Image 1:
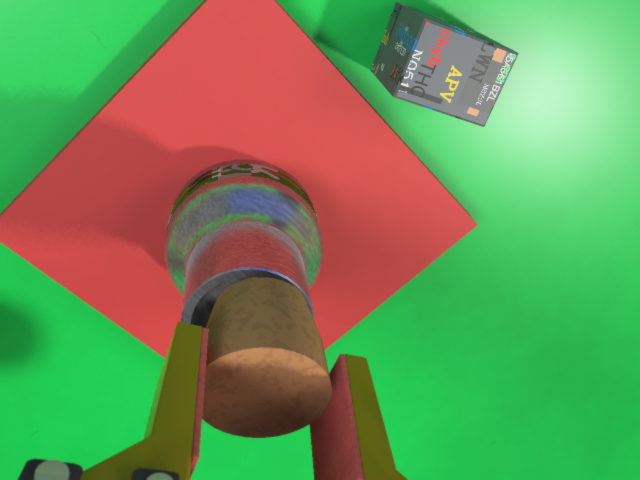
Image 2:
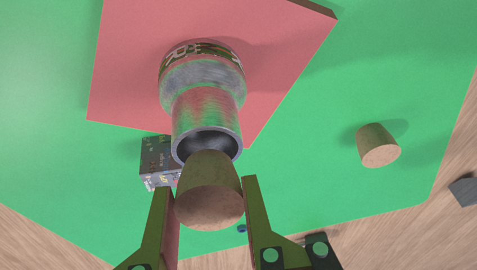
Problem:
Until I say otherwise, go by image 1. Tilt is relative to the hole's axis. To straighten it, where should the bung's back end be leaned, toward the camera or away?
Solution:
It should be leaned toward the camera.
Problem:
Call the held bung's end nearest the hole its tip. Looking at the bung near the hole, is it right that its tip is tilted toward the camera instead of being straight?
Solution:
Yes
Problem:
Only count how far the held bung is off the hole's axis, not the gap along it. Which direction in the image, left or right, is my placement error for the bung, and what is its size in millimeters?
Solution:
Right, 3.1 mm
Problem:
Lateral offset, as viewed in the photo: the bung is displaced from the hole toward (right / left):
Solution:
Right
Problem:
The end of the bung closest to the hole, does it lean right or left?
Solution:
It leans right.
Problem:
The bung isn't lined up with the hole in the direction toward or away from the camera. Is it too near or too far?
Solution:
Too near
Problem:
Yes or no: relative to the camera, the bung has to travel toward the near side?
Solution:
No
